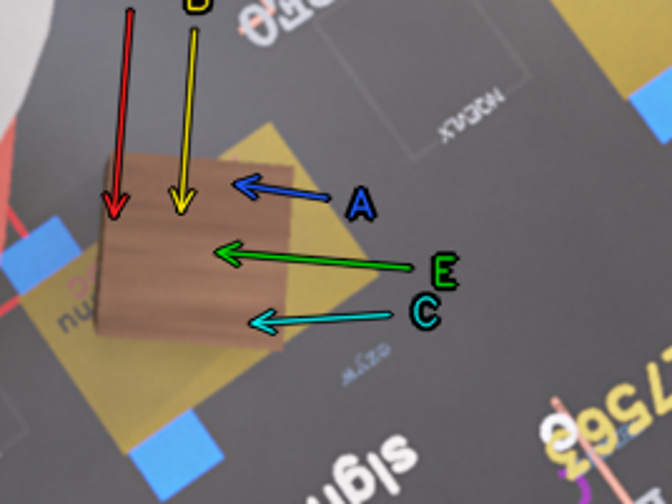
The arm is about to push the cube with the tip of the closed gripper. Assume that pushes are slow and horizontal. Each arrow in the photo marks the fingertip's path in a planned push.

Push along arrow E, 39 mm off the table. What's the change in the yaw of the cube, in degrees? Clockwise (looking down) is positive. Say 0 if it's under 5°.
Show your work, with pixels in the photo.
The push goes from (410, 268) to (218, 252).
In the photo, it goes mostly left.
The center of mass is at (184, 250). Projected to the push's height, it's at (193, 250).
The push's line passes through the center of mass.
Pushing left, through the center of mass, slides it with almost no turn.
Answer: 0
